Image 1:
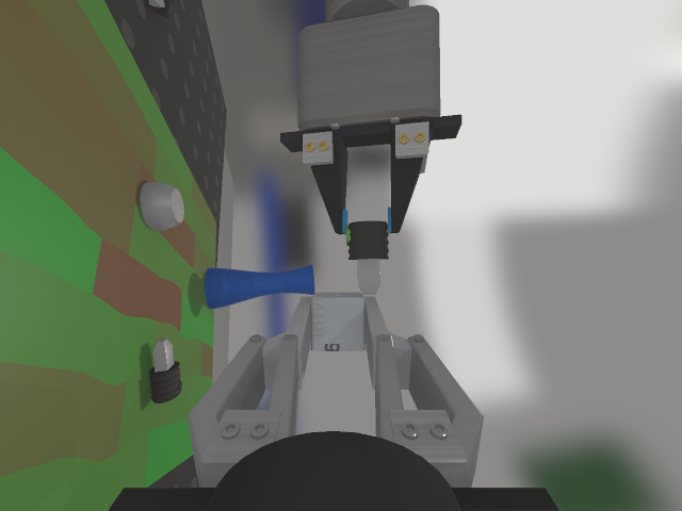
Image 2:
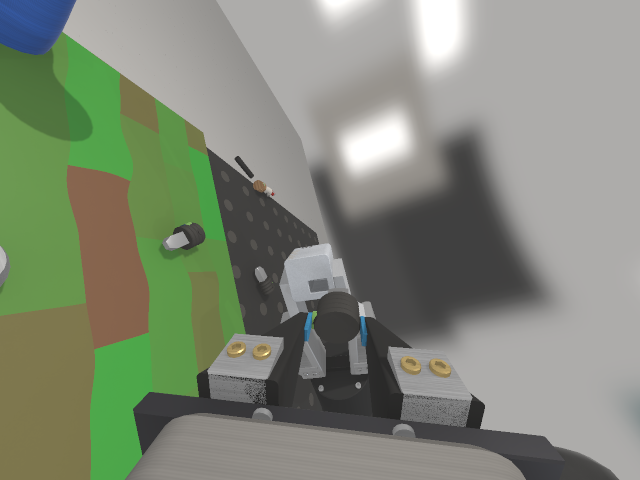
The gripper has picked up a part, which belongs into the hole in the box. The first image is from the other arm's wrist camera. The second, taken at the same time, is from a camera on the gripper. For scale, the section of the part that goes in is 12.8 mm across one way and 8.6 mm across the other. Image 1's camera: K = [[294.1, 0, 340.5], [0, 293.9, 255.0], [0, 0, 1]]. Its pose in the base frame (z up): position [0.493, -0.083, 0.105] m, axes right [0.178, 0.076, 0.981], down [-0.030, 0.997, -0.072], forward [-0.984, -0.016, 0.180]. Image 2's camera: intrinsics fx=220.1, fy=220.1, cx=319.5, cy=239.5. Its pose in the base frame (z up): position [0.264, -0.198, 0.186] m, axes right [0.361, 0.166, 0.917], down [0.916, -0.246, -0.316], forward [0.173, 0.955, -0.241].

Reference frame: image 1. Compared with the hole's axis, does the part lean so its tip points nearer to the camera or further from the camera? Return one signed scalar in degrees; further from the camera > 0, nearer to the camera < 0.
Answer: -0.9
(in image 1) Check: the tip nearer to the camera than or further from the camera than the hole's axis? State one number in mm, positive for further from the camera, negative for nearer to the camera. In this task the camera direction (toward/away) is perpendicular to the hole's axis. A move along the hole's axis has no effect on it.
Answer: -4
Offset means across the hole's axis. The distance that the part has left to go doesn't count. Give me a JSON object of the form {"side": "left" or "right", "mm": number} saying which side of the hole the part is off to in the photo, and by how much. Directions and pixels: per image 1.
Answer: {"side": "right", "mm": 14}
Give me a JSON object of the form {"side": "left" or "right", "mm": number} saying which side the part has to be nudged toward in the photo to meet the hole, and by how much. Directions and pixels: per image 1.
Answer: {"side": "left", "mm": 14}
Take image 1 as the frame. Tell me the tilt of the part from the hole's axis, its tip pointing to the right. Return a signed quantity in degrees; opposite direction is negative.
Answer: 1.1
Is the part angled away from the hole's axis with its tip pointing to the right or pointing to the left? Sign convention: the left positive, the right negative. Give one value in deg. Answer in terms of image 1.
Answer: -1.1
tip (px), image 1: [369, 294]
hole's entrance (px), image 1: [346, 295]
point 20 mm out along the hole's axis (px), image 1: [346, 262]
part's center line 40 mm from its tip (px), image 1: [367, 226]
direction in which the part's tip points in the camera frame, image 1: [0.02, 1.00, -0.05]
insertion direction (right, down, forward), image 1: [0.00, 1.00, -0.03]
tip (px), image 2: [339, 291]
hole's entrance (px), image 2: [318, 286]
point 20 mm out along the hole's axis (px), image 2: [315, 300]
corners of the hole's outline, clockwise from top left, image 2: [307, 281], [326, 278], [329, 290], [310, 293]
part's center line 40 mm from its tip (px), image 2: [336, 325]
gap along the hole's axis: 1 mm
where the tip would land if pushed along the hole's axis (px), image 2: [339, 290]
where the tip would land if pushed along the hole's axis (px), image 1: [369, 296]
